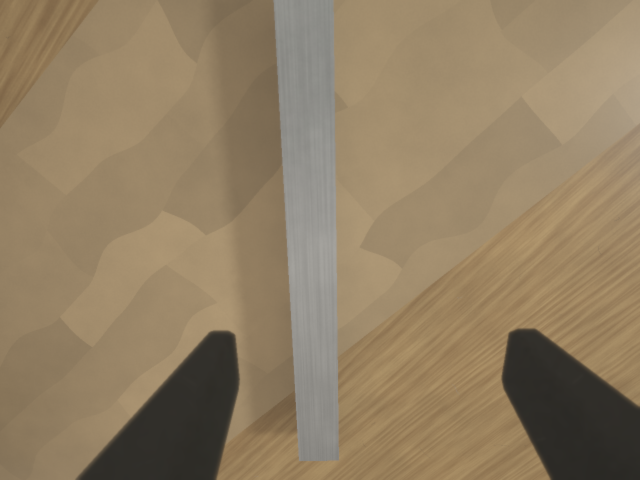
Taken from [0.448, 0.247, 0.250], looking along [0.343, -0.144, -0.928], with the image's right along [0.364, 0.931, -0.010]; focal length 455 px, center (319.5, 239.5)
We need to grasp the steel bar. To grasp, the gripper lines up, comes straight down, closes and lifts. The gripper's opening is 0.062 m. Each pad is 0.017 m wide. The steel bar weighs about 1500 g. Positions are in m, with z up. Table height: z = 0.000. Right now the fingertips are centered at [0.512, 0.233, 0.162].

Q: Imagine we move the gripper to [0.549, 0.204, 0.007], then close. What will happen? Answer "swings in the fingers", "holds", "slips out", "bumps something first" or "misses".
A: holds

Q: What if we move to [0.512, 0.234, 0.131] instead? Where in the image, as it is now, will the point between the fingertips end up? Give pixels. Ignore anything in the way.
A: [362, 291]

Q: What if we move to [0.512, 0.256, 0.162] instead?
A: [464, 327]

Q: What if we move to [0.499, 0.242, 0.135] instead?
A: [376, 250]
